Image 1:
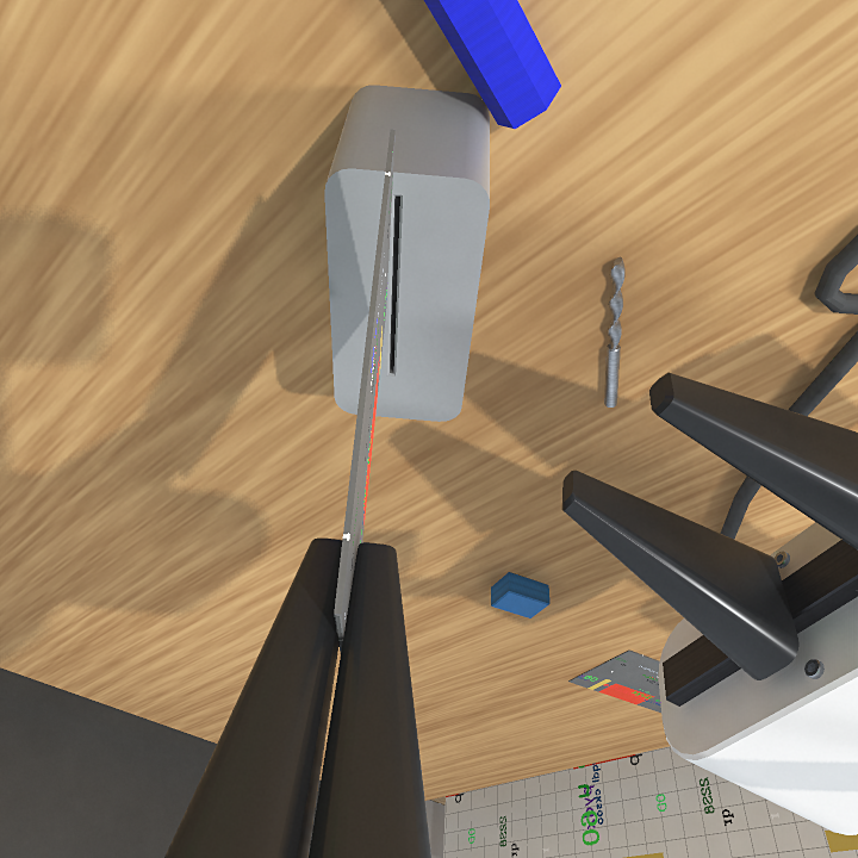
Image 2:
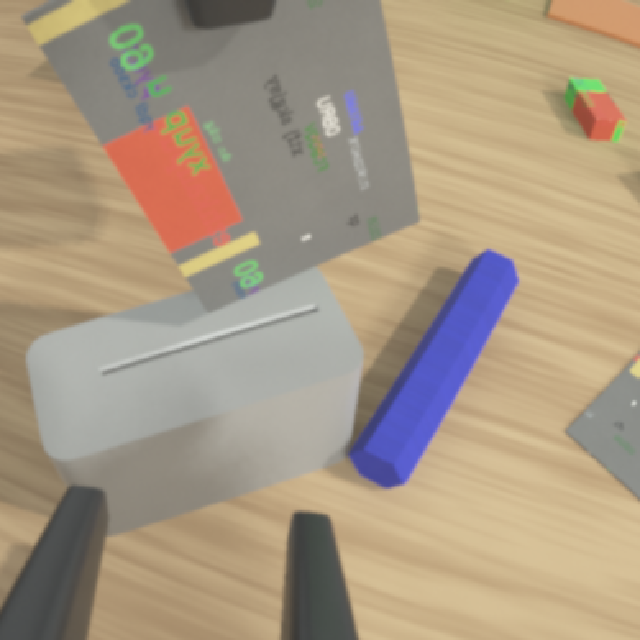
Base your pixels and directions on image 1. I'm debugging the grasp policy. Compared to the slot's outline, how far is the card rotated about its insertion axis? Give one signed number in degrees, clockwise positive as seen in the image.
2°
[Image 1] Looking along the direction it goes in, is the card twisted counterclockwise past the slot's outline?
No.
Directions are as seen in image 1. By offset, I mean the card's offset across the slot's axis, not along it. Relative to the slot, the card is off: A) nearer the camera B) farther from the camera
A
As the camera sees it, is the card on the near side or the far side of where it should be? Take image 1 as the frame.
the near side
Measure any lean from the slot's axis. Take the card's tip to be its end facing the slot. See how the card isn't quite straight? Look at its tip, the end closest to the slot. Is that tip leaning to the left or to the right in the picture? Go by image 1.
Left
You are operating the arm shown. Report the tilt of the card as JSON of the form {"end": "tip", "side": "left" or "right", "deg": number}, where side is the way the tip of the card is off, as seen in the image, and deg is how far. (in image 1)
{"end": "tip", "side": "left", "deg": 2}
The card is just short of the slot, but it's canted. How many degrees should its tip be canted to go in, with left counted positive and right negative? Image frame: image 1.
-2°
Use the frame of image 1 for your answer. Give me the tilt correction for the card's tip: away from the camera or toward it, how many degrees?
Away from the camera, 15°
